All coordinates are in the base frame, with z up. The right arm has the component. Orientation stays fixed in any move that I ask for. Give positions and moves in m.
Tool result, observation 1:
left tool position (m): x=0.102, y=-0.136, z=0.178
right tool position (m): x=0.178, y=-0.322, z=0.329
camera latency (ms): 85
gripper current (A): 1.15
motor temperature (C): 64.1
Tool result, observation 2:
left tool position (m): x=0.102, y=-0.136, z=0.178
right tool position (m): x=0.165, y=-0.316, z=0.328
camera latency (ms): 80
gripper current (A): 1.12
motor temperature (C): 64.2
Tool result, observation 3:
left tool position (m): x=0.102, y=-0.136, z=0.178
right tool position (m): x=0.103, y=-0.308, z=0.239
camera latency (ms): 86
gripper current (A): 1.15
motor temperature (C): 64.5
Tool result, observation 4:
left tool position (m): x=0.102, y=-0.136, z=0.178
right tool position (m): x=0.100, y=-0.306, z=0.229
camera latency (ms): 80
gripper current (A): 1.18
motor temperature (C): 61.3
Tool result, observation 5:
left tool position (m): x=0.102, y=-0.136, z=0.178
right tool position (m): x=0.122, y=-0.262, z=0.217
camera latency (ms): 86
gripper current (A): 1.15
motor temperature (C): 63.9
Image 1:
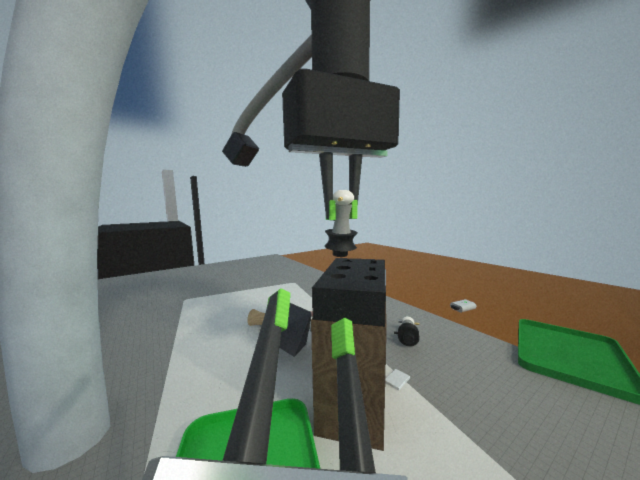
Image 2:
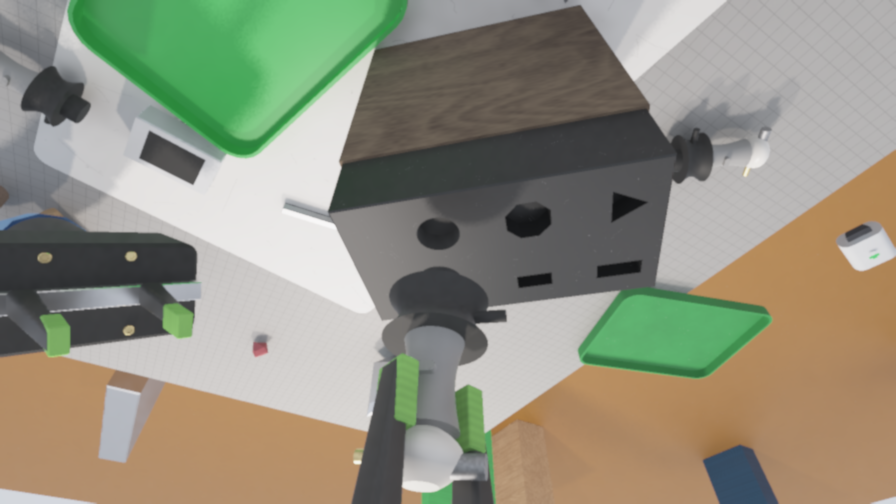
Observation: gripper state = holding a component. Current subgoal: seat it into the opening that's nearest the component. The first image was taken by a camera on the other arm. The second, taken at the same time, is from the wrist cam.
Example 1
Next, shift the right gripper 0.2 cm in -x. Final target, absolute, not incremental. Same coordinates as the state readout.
x=0.120, y=-0.262, z=0.217
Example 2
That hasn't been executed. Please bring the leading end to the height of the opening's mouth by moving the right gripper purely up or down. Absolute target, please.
x=0.122, y=-0.262, z=0.195
